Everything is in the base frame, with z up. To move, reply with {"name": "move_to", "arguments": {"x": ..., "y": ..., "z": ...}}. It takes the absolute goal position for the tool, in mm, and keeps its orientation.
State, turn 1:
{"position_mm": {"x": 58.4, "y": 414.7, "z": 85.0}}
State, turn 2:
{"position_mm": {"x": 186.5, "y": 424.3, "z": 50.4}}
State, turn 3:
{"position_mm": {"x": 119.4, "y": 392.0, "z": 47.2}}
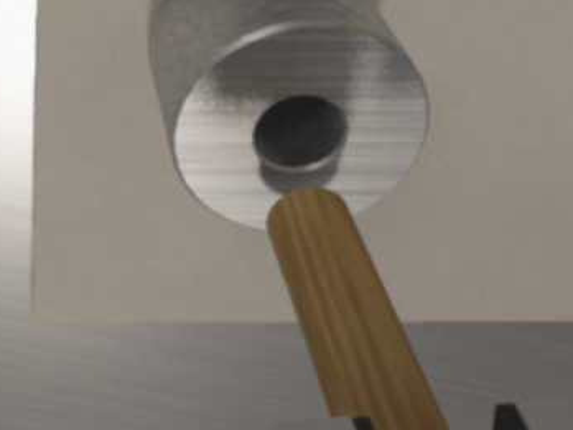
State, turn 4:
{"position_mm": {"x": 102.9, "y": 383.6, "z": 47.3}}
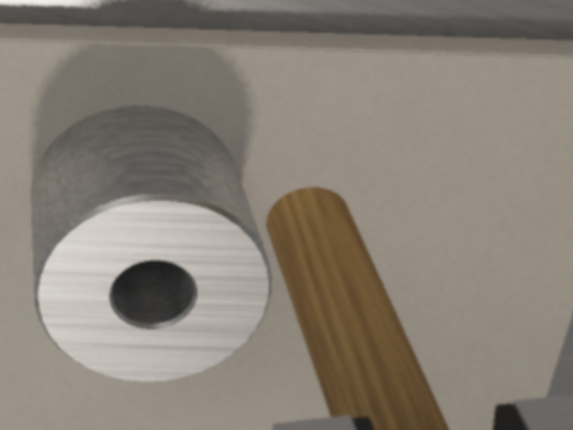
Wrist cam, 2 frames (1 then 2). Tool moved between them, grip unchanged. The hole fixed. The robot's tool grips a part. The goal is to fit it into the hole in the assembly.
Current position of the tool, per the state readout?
{"x": 102.9, "y": 383.6, "z": 47.3}
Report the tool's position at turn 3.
{"x": 119.4, "y": 392.0, "z": 47.2}
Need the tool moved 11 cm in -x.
{"name": "move_to", "arguments": {"x": -7.1, "y": 383.6, "z": 47.3}}
